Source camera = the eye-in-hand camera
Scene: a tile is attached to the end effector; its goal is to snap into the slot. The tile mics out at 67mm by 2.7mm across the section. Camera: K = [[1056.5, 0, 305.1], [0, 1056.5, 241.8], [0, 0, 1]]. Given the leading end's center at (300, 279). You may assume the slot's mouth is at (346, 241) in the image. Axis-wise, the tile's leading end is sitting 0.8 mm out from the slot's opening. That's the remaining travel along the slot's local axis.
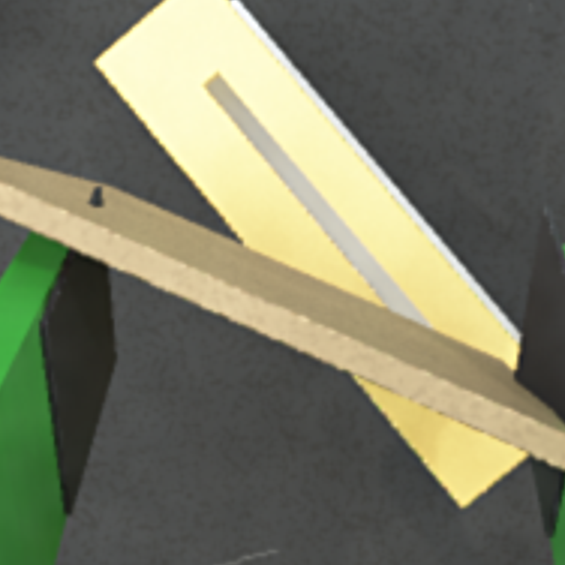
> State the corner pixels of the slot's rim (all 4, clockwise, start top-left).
(200, 84), (217, 70), (497, 404), (479, 419)

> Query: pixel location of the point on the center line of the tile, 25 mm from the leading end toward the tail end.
(279, 281)

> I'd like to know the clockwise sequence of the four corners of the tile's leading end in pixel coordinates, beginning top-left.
(113, 187), (503, 359), (495, 375), (106, 203)

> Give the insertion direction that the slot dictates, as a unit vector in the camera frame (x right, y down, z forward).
[0.11, 0.02, 0.99]

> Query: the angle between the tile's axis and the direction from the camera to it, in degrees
6

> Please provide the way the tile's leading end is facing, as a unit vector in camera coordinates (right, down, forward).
[0.11, 0.02, 0.99]

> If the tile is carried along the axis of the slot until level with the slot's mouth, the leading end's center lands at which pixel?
(301, 279)

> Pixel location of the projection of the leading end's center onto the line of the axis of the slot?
(346, 241)

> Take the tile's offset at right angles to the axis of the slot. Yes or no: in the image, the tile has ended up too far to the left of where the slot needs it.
Yes

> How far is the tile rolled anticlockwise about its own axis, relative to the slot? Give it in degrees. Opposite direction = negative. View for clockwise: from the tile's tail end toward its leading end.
26

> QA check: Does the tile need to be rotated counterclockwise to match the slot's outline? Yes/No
No

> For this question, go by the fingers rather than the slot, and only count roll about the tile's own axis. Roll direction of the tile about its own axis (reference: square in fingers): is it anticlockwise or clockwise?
Clockwise

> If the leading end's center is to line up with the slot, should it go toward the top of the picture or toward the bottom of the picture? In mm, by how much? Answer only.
6 mm up
